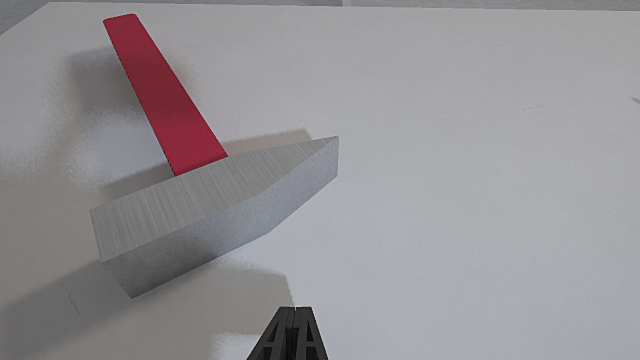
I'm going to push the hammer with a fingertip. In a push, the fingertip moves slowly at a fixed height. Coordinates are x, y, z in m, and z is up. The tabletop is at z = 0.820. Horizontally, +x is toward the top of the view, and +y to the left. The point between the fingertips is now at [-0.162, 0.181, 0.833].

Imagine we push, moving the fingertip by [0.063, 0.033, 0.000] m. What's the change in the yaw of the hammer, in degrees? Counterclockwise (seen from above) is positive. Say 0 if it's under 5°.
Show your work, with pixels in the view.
The push goes from [295, 327] to [238, 203].
In the view, it goes mostly up.
The center of mass is at [206, 191].
The push's line passes right of the center of mass.
Pushing up, right of the center of mass, turns it counterclockwise.
Answer: 8
